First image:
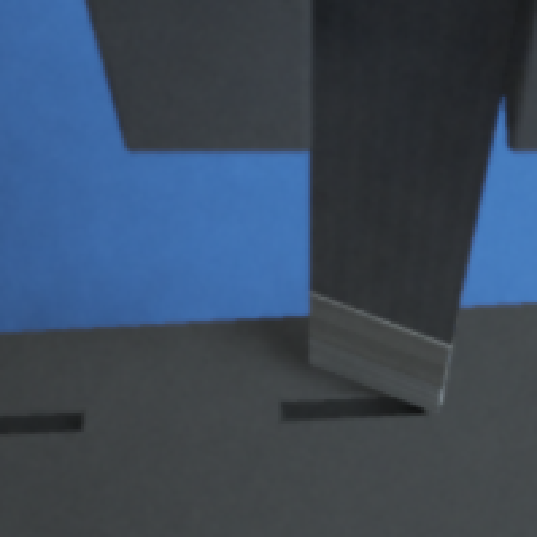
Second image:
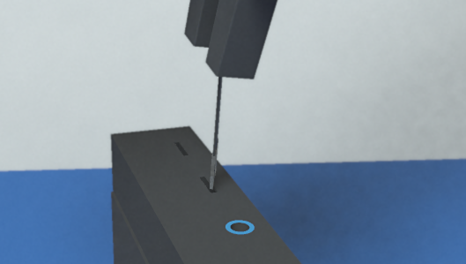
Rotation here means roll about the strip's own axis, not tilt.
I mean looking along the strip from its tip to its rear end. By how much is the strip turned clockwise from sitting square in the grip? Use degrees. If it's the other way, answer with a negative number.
-23
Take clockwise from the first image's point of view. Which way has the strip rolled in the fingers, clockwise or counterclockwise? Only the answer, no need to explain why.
Clockwise
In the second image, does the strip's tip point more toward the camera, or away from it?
Away
